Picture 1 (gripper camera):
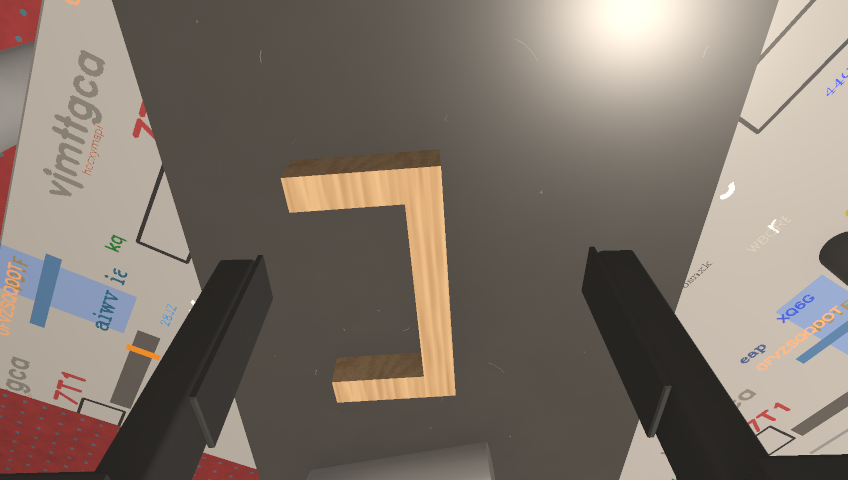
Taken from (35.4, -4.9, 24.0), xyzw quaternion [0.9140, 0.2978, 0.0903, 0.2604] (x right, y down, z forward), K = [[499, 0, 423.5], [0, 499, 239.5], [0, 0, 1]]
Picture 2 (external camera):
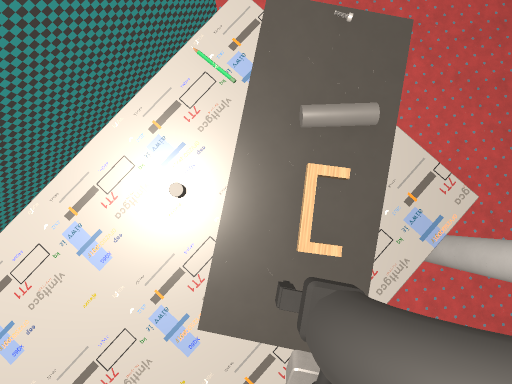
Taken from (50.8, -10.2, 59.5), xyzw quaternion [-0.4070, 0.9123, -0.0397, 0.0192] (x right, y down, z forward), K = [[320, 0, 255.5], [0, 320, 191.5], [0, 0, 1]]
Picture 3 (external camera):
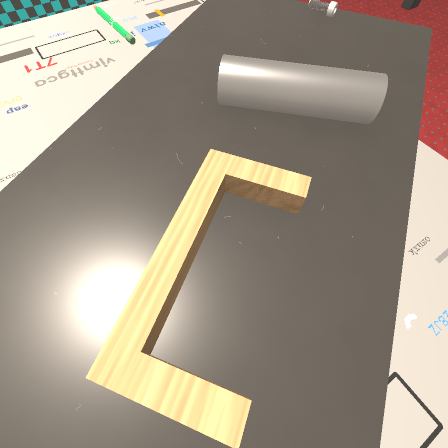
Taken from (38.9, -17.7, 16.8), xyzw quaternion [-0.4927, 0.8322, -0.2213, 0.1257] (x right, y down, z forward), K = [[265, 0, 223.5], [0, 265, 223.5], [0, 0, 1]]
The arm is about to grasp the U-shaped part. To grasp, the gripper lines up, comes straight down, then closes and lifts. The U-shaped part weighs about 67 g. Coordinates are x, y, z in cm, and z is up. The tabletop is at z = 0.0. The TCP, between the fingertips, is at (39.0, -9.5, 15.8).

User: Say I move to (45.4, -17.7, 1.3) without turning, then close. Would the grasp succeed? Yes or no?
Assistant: Yes

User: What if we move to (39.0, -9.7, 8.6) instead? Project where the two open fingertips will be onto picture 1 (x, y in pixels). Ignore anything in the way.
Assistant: (321, 150) and (517, 145)

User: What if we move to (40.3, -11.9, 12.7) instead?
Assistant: (299, 287) and (525, 282)
